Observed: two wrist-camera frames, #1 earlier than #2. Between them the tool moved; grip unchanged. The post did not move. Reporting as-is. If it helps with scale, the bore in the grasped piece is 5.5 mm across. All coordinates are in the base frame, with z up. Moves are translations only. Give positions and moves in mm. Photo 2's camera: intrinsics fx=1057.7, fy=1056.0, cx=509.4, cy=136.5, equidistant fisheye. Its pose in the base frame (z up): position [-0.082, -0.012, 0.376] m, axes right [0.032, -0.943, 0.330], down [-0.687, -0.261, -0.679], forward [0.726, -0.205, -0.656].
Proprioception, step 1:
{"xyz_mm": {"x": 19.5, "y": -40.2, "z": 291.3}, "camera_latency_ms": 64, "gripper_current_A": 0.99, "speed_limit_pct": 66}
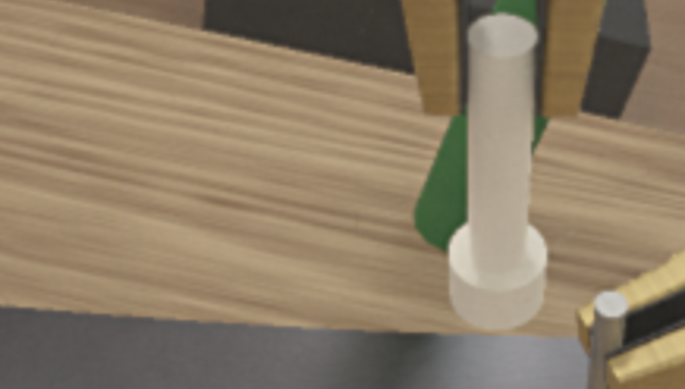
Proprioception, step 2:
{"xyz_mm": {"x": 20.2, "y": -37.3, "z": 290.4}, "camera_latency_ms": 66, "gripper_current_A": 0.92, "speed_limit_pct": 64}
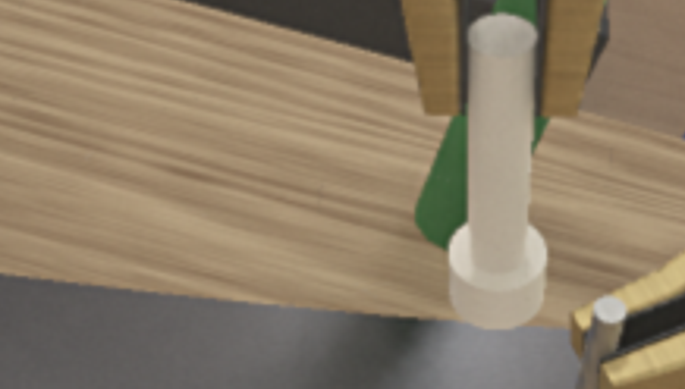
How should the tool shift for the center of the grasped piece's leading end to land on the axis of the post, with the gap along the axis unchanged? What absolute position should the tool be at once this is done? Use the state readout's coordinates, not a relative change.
{"x": 19.0, "y": -54.5, "z": 294.9}

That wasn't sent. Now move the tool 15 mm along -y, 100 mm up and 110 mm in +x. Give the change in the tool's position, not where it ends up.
{"x": 110.0, "y": -15.0, "z": 100.0}
